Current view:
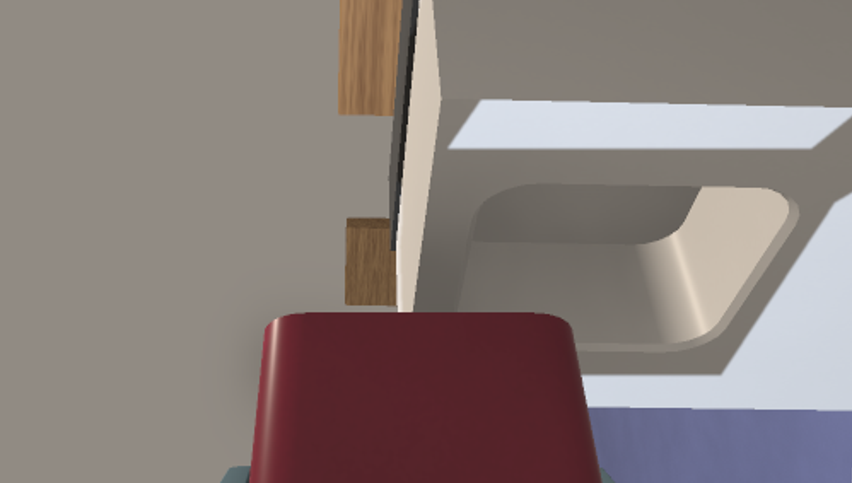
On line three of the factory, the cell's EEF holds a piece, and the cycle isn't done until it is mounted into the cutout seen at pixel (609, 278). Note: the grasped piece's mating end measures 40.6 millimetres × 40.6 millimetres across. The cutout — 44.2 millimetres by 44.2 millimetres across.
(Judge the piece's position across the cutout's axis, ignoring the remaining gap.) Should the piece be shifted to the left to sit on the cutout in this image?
No
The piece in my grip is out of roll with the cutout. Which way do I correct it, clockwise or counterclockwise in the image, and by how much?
Clockwise, by 2°.
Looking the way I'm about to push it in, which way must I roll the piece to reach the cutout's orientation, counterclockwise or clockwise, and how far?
Clockwise, 2°.
